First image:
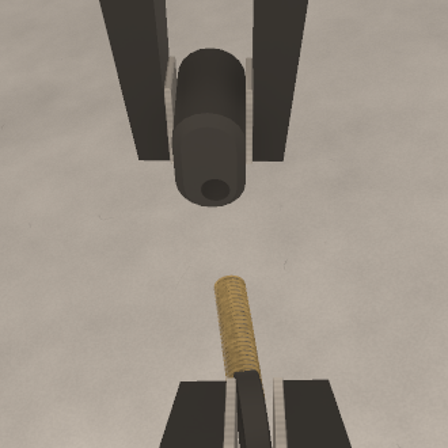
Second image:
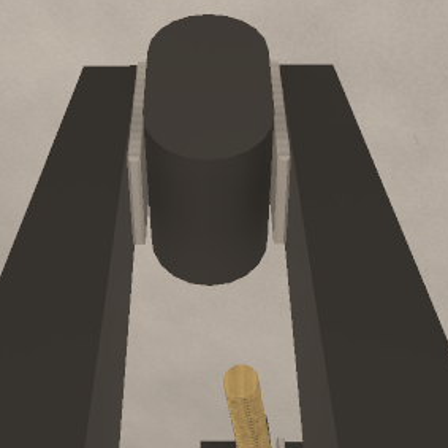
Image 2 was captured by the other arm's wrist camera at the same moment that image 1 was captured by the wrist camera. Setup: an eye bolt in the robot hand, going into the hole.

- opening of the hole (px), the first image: [215, 190]
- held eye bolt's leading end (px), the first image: [229, 285]
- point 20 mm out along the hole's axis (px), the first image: [213, 256]
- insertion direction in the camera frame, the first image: [-0.02, -0.79, 0.61]
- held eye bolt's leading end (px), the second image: [240, 380]
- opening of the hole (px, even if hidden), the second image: [216, 180]
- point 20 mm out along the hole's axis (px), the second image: [216, 264]
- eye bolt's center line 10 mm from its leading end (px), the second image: [247, 413]
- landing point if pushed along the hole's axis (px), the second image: [244, 236]
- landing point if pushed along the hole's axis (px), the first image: [231, 154]
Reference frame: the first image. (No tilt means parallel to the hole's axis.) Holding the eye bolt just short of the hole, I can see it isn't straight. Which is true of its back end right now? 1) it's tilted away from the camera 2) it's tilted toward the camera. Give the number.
2
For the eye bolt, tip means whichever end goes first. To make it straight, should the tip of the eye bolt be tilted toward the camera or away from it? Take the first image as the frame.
The tip should be tilted 2° toward the camera.
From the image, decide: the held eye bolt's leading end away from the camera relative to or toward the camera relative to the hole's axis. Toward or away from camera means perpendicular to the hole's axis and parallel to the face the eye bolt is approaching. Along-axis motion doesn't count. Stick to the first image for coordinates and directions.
toward
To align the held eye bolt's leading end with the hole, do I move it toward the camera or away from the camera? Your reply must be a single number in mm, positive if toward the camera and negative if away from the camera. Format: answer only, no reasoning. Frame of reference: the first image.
-10.5
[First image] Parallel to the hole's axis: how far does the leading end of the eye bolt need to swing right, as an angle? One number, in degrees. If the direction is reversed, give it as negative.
7
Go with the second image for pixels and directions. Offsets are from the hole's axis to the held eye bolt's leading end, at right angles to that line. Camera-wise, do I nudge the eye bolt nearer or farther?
farther
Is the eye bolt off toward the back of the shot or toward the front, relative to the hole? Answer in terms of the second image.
Toward the front
